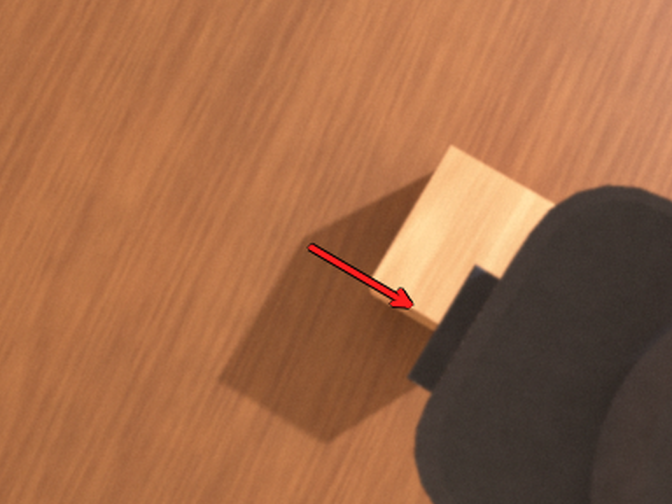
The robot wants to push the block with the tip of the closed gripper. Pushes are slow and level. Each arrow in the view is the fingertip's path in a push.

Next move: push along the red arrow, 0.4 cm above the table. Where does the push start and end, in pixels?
From (311, 247) to (408, 304)

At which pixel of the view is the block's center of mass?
(461, 250)

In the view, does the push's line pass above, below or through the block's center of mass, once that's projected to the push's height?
Below it

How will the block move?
It slides, and turns counterclockwise by about 40° (seen from above).
